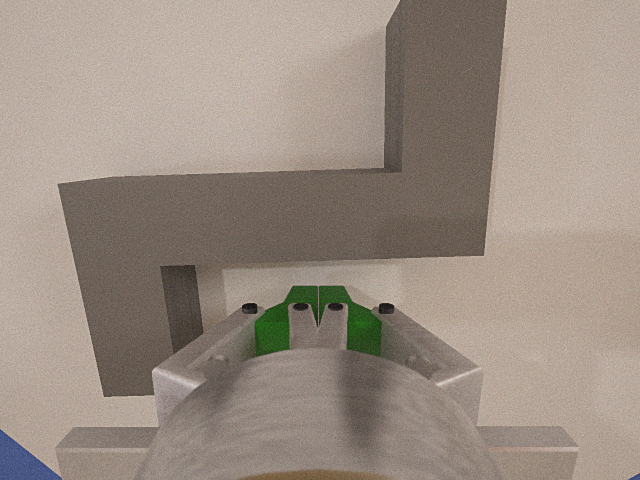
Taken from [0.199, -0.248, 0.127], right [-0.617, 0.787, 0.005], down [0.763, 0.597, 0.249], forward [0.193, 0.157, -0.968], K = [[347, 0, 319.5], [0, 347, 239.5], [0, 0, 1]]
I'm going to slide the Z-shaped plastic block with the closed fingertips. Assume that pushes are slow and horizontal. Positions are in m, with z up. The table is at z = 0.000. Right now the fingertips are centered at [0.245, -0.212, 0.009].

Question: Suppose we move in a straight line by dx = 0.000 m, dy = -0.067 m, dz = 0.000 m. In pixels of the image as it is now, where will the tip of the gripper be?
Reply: [165, 202]

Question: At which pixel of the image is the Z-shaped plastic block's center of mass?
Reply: [281, 212]

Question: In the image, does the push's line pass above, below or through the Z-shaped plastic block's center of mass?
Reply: Below it

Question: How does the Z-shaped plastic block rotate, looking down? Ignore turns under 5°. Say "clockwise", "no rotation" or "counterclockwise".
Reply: clockwise
